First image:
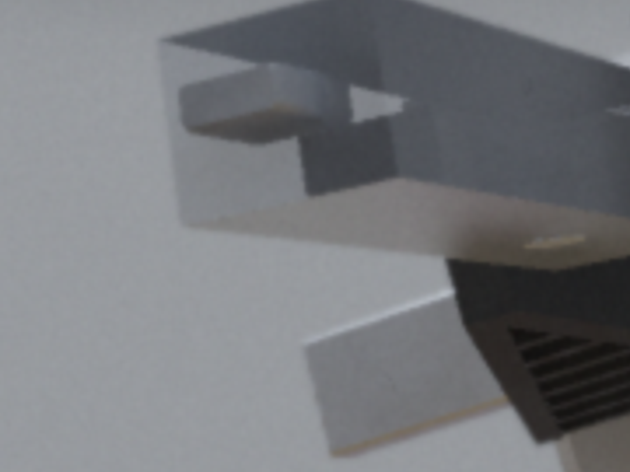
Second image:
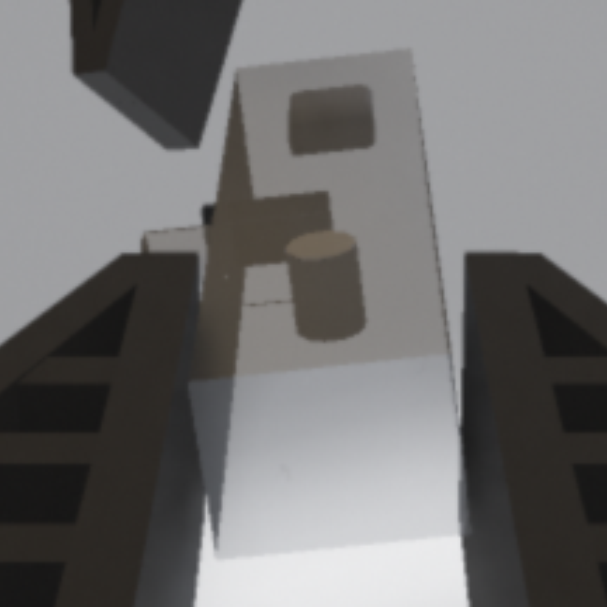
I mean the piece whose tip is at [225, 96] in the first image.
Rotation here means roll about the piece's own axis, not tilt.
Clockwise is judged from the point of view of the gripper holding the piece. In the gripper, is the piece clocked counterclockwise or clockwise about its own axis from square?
Counterclockwise

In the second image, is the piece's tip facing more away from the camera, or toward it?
Away
